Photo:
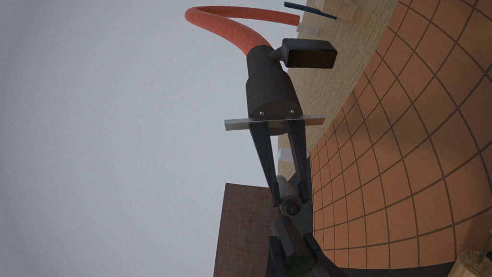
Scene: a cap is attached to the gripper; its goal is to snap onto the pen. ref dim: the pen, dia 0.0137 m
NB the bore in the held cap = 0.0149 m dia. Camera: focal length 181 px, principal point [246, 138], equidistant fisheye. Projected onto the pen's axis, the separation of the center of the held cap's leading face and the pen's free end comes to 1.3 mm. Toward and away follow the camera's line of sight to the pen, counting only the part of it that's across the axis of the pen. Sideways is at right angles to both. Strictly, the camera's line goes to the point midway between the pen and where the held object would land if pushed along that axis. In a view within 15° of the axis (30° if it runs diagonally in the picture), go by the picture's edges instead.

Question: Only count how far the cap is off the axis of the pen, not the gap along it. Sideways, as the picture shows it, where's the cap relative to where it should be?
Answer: Too far left

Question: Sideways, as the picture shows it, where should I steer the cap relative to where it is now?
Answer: Further right

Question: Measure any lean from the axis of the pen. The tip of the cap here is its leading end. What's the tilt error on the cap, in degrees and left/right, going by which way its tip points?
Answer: 2° left

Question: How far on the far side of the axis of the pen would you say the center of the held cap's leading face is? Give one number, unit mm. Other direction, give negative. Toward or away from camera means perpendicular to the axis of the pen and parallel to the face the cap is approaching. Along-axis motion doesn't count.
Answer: 6.1

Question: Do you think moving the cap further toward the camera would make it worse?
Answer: No
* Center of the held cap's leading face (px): [282, 225]
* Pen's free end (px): [295, 211]
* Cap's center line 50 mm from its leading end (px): [298, 263]
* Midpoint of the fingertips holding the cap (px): [289, 243]
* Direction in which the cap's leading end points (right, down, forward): [-0.01, -0.03, 1.00]
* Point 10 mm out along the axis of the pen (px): [297, 216]
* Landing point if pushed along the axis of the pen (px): [281, 224]
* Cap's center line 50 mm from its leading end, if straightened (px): [293, 262]
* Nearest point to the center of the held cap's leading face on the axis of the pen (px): [295, 212]
